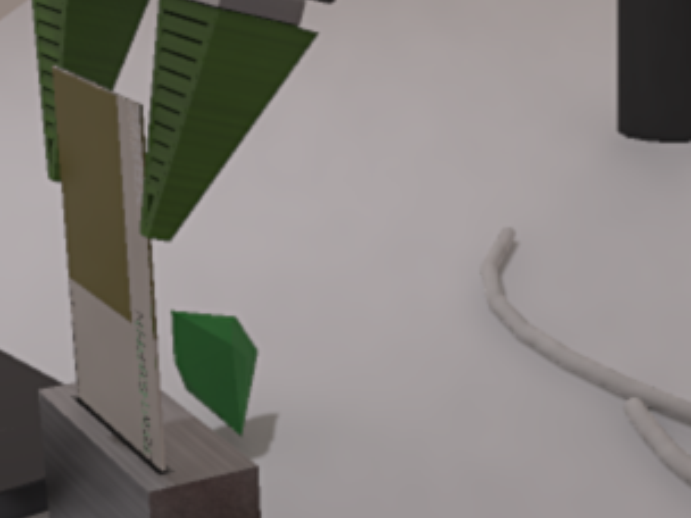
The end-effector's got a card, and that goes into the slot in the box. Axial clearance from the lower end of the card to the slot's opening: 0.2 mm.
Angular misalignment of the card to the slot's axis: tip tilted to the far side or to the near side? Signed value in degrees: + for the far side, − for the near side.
0
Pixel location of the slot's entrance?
[119, 431]
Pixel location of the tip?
[119, 431]
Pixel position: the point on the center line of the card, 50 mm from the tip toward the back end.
[105, 233]
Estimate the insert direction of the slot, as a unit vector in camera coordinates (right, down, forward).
[0.07, 0.96, 0.26]
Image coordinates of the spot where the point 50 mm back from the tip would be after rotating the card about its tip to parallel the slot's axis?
[105, 233]
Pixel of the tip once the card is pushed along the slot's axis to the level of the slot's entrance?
[119, 432]
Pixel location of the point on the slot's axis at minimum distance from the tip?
[119, 431]
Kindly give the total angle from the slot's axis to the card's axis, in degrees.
0 degrees
